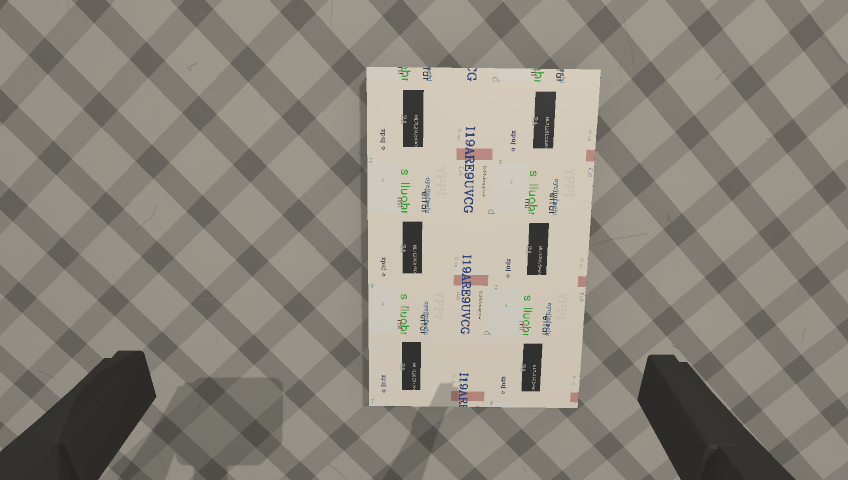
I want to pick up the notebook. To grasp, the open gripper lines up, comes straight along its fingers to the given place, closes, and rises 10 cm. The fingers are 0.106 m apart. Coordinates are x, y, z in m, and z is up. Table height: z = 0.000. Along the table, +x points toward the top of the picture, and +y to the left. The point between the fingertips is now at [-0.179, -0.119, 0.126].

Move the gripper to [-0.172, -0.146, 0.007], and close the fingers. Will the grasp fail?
No

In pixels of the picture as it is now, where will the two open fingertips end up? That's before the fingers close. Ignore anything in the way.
[354, 244] and [589, 246]

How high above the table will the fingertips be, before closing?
0.007 m

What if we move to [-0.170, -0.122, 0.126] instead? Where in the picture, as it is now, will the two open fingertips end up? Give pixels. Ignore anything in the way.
[163, 333] and [660, 337]

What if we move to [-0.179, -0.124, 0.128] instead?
[171, 379] and [673, 383]

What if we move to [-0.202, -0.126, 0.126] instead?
[194, 472] and [667, 475]

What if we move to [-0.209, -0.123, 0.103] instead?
[224, 439] and [613, 442]
